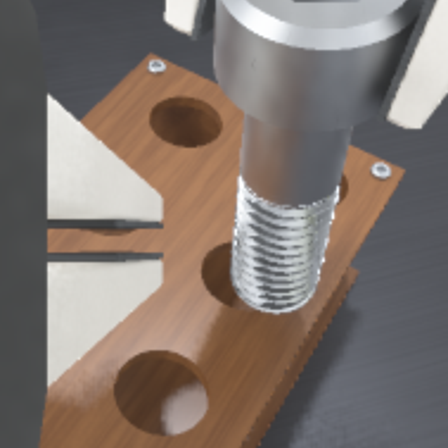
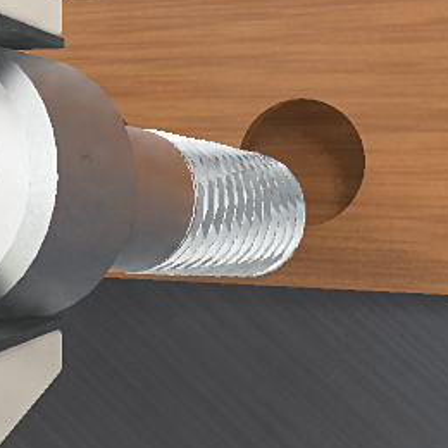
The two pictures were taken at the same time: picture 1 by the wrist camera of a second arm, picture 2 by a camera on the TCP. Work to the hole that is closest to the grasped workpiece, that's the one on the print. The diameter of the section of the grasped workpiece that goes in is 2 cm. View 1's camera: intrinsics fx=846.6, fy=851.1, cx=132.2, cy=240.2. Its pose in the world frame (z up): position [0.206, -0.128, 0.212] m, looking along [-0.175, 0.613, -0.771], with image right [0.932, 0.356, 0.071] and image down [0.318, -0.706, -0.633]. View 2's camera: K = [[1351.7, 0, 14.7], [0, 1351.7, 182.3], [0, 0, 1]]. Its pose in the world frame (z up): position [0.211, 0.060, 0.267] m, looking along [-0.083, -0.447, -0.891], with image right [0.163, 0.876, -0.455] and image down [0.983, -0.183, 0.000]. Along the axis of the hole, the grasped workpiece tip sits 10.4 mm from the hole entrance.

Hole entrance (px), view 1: (243, 274)
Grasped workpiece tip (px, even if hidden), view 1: (273, 278)
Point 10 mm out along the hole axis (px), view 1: (250, 249)
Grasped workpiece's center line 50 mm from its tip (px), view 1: (296, 127)
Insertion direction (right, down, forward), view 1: [-0.07, 0.63, 0.77]
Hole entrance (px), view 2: (300, 162)
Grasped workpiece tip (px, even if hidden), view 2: (250, 214)
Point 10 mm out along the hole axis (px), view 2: (283, 161)
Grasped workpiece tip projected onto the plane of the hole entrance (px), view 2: (269, 213)
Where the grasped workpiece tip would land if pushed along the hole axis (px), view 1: (264, 305)
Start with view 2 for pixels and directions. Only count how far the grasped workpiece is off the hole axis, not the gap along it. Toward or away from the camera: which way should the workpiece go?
Toward the camera
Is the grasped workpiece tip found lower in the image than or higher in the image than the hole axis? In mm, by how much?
Lower, 8 mm
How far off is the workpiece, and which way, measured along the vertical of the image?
8 mm toward the bottom
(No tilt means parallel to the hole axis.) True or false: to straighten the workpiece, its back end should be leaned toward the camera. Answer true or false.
true
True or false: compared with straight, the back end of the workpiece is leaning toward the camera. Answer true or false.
false
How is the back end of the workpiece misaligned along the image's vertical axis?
Tilted up
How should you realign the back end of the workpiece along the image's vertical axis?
Tilt it down
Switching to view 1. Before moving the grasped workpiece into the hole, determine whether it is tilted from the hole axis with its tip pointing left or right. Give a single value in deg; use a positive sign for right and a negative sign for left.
5
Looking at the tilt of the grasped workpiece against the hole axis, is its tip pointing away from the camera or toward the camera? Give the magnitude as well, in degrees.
Away, 6°
